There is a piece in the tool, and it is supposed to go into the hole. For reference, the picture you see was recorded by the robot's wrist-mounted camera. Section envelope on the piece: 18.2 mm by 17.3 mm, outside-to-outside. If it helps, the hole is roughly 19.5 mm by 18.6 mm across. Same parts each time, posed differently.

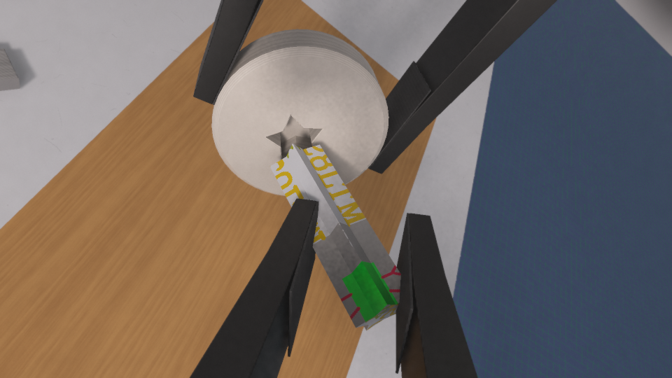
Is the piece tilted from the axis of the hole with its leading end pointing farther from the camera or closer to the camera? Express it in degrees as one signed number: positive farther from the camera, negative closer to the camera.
-16

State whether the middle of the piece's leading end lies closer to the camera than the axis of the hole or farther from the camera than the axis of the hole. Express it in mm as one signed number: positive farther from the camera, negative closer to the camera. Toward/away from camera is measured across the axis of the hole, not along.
2

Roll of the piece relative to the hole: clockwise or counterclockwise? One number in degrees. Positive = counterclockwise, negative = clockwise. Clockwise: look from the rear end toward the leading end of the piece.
3

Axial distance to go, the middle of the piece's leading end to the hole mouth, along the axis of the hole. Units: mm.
8 mm

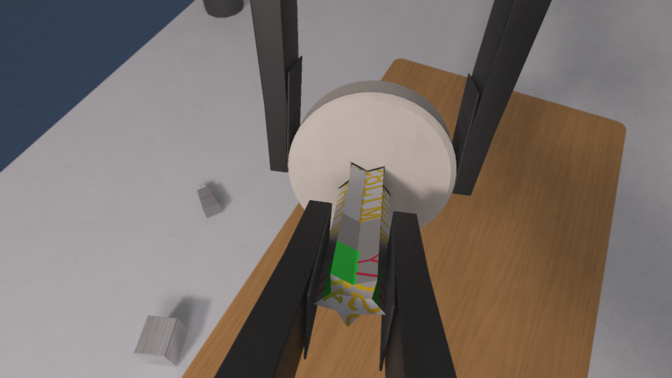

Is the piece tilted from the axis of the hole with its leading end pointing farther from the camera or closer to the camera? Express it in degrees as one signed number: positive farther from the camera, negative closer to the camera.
0

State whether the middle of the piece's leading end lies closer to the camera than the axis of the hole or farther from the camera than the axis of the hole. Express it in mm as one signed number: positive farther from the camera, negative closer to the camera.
0

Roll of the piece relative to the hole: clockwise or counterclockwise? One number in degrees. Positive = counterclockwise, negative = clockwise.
0

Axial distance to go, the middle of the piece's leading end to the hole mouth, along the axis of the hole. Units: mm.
0 mm

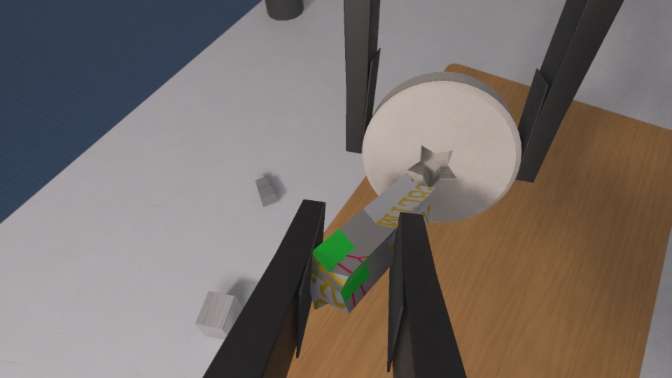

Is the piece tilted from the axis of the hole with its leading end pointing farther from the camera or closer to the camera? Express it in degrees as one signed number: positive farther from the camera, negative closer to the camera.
3

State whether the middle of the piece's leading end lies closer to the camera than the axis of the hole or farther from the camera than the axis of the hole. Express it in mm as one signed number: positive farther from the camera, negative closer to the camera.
2

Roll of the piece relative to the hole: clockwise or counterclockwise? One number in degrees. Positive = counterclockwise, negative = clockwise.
-10

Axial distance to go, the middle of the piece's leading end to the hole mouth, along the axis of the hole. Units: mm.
22 mm

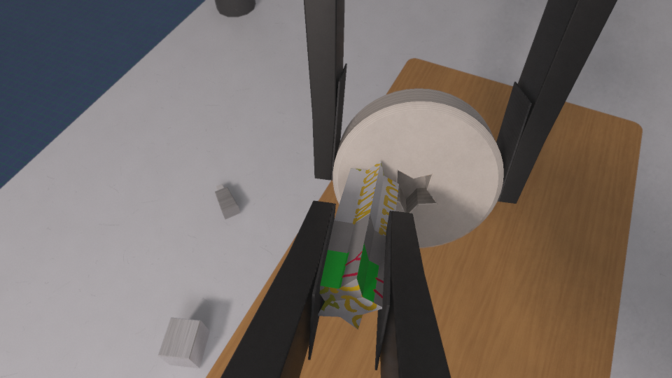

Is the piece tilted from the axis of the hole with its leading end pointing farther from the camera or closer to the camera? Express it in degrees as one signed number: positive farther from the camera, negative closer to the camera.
-2

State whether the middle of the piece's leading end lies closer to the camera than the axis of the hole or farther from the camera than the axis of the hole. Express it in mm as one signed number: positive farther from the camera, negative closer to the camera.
-4

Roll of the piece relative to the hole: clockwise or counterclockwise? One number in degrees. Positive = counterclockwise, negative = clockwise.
25

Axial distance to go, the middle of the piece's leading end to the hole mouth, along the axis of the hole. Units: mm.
1 mm

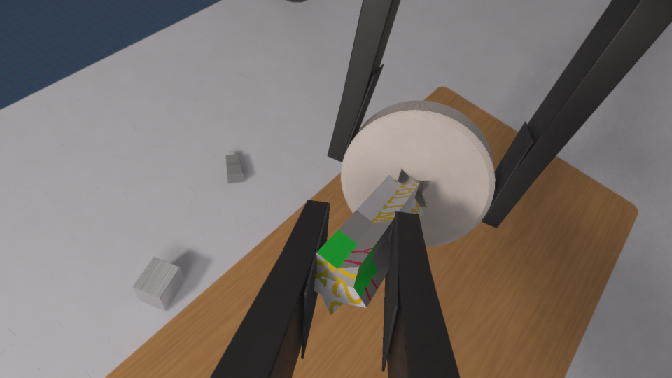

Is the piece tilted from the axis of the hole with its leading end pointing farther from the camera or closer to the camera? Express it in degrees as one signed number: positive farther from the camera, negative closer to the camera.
2

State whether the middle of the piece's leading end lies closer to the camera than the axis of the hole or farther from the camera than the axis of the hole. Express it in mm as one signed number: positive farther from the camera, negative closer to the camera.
-6

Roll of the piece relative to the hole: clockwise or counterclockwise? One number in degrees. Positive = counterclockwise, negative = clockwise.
14

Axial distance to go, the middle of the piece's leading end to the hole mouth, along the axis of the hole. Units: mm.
17 mm

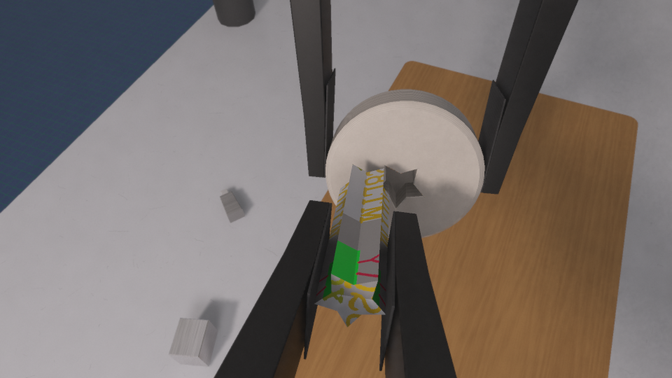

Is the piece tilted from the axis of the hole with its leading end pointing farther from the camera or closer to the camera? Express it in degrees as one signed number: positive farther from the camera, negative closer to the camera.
0

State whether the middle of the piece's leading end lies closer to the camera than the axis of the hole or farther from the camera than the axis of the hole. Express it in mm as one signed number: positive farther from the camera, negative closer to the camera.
-6

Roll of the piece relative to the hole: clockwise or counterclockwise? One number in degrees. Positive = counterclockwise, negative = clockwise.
-2

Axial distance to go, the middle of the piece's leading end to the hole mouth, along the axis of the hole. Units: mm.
11 mm

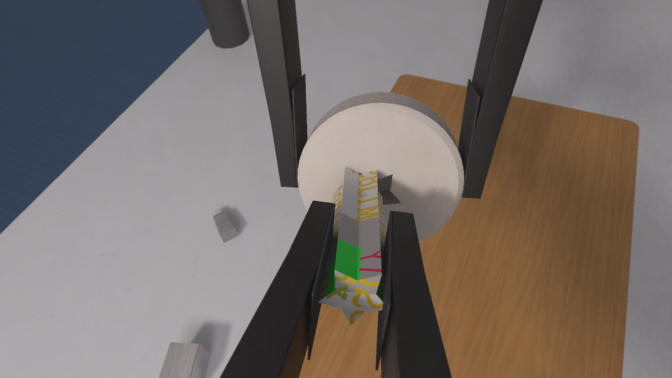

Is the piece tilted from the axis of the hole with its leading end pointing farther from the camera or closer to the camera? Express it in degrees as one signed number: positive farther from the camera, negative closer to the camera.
0

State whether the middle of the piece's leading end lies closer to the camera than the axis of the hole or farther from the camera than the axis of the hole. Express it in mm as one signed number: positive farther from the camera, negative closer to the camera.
-2

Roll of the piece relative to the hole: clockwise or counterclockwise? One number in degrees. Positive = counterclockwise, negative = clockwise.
-4

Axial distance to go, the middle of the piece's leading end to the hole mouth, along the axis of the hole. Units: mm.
1 mm

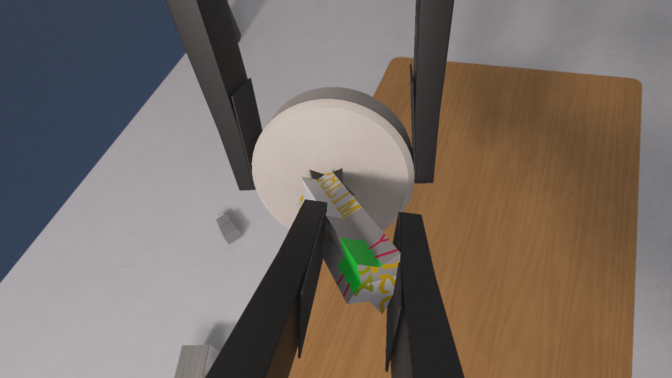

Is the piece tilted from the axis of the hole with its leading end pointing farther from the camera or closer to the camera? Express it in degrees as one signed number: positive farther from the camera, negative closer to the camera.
13

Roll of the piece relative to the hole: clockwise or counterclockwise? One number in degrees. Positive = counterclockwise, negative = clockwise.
-2

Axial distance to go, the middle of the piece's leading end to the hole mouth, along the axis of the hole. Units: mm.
4 mm
